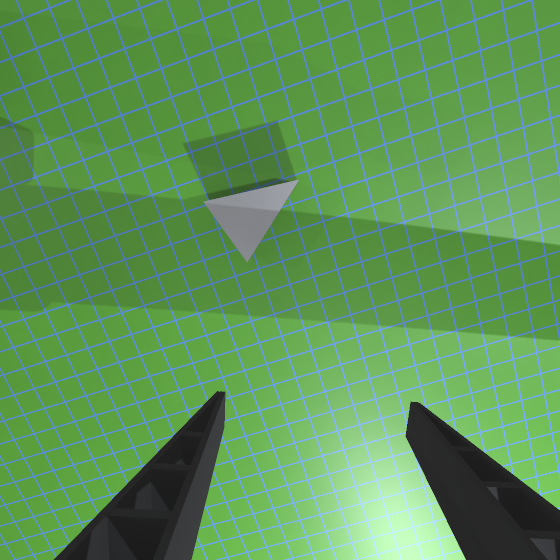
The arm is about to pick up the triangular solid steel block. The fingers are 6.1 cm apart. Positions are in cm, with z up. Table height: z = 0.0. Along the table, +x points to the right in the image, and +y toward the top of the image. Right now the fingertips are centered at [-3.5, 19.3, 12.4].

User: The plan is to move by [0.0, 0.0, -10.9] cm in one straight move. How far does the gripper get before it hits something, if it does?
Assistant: All the way

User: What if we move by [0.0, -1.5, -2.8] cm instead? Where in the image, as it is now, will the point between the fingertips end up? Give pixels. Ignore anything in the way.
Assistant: [309, 406]

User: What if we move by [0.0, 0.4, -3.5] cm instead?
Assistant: [308, 358]

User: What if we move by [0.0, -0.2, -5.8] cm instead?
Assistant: [304, 349]

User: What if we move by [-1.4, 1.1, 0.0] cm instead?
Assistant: [274, 384]

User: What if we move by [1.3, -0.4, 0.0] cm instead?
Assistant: [354, 425]

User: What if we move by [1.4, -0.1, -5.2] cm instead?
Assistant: [335, 353]

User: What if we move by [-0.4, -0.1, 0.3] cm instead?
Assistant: [304, 421]
